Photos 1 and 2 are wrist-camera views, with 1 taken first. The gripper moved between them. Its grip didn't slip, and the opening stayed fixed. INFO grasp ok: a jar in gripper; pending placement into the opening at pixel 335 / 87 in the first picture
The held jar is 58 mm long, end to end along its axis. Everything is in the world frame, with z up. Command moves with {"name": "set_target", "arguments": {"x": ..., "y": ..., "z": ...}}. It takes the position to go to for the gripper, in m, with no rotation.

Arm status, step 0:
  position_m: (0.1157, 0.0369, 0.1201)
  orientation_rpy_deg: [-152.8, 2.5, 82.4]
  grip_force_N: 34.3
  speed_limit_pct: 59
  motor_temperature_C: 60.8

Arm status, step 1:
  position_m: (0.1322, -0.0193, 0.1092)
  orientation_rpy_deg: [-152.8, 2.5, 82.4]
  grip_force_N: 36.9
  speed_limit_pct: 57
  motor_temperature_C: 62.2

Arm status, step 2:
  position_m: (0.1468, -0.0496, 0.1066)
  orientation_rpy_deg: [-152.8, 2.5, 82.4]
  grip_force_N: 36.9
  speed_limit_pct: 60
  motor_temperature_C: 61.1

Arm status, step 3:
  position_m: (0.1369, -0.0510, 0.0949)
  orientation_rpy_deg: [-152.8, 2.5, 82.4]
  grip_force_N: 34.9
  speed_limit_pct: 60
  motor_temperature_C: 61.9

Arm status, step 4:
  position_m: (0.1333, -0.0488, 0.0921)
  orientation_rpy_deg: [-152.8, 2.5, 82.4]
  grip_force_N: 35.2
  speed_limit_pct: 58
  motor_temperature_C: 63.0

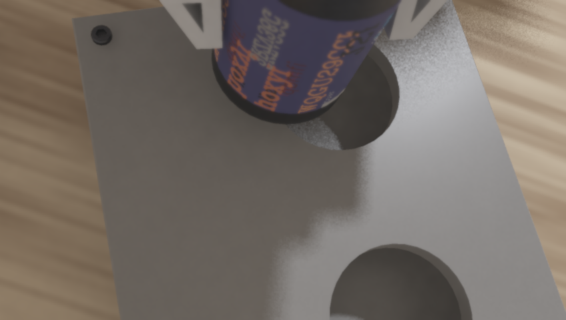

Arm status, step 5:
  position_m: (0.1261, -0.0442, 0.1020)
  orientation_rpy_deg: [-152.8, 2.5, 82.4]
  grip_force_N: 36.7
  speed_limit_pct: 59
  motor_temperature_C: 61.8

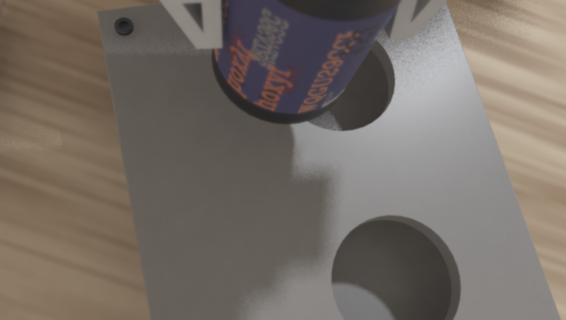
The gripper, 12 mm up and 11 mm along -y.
{"name": "set_target", "arguments": {"x": 0.1261, "y": -0.0552, "z": 0.1140}}

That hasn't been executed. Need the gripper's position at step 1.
(0.1322, -0.0193, 0.1092)

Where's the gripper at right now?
(0.1261, -0.0442, 0.1020)
